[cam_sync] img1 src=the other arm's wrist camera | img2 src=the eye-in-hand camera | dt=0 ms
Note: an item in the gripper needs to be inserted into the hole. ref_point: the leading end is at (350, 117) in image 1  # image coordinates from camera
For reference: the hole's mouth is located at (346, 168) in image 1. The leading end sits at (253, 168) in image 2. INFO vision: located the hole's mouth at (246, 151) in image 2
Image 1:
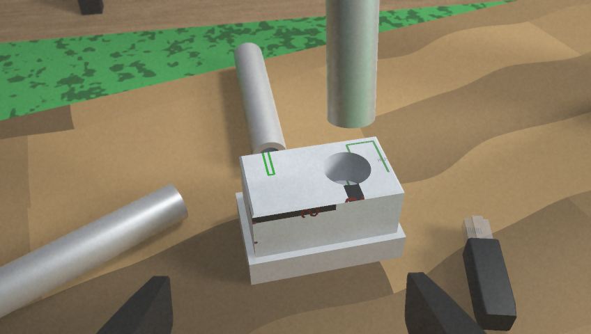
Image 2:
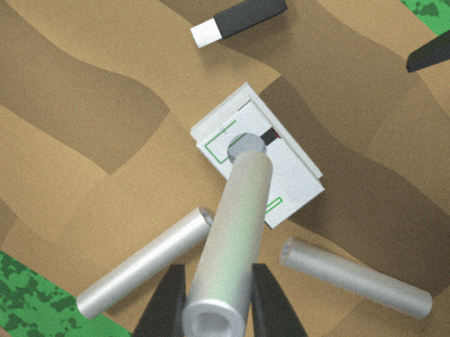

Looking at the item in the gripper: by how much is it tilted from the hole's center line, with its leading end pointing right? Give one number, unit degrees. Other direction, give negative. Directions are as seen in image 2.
12.1
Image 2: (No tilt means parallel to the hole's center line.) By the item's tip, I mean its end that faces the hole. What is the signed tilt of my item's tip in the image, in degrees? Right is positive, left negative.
12.1°
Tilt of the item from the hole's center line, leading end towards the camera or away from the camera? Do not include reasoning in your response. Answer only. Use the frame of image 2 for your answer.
towards
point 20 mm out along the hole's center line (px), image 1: (349, 133)
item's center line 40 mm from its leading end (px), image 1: (352, 19)
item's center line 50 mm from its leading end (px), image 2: (238, 223)
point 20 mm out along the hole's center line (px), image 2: (249, 162)
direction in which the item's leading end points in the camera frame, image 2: [0.16, -0.43, 0.89]
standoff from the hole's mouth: 29.4 mm
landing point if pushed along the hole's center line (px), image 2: (249, 151)
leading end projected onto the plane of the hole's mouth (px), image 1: (346, 169)
